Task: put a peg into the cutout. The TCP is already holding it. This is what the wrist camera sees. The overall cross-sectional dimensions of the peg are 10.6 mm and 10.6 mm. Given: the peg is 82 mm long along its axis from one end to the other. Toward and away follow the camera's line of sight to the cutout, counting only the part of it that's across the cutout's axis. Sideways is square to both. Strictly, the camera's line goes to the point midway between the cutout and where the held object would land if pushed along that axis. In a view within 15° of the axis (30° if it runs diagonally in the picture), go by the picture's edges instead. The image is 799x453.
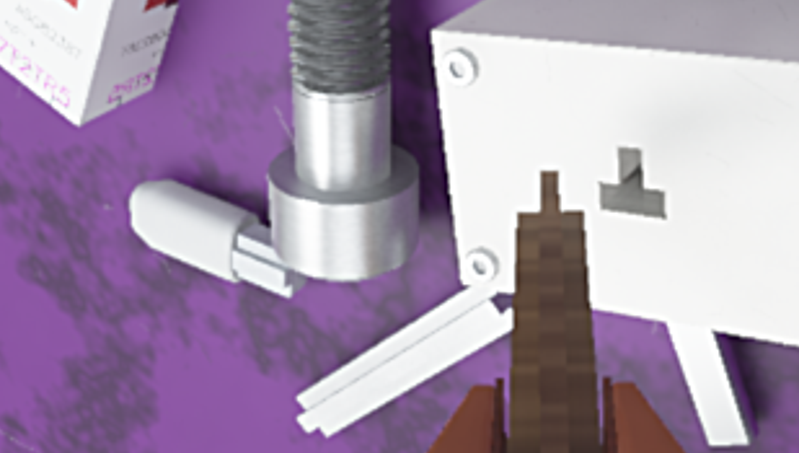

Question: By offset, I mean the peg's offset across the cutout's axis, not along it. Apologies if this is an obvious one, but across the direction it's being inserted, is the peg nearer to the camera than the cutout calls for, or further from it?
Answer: further

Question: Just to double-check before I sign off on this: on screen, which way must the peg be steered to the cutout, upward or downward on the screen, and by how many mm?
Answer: Downward, 6.5 mm

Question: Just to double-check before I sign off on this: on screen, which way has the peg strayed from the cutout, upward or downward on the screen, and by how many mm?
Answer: Upward, 6.5 mm

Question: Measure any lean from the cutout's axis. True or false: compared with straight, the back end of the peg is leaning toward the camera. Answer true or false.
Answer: true

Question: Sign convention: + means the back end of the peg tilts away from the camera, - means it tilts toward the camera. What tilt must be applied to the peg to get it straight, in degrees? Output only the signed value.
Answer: +21

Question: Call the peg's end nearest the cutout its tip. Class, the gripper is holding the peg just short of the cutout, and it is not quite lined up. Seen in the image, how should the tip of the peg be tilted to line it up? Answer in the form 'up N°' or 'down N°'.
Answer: down 18°

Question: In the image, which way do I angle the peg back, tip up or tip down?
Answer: Tip down
